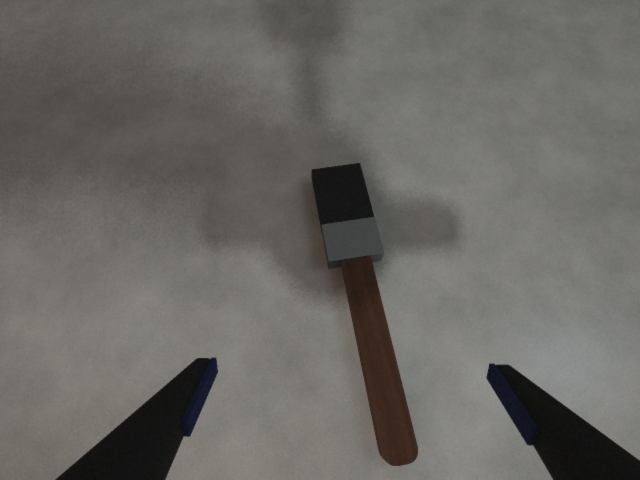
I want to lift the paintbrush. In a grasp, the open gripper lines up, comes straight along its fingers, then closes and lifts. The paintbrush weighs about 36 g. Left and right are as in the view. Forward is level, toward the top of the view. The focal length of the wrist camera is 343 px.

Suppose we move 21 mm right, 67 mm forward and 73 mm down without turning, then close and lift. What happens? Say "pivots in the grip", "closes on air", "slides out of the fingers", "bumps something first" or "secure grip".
secure grip

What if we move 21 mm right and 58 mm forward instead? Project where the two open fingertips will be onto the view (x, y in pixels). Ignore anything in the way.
(283, 222) and (507, 225)

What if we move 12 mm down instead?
(226, 367) and (473, 373)
